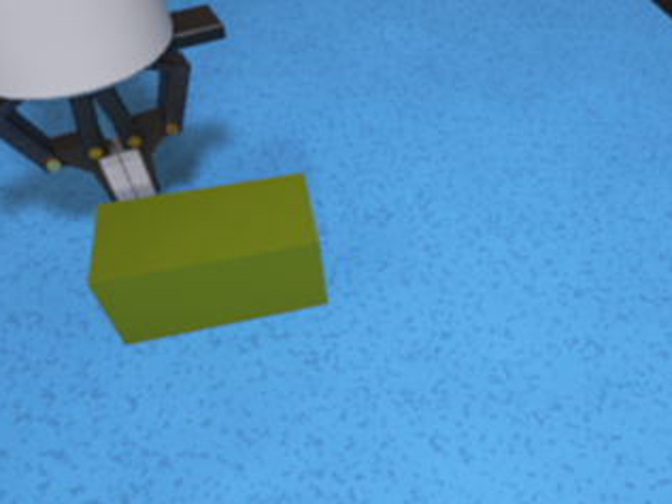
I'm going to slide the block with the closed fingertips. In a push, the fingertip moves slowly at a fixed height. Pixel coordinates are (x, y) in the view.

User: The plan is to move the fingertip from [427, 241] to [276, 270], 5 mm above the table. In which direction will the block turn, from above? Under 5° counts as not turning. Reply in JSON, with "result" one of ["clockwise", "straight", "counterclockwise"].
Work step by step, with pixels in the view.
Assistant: In the view, it goes mostly left.
The center of mass is at [217, 256]. Projected to the push's height, it's at [224, 279].
The push's line passes through the center of mass.
Pushing left, through the center of mass, slides it with almost no turn.
Answer: {"result": "straight"}
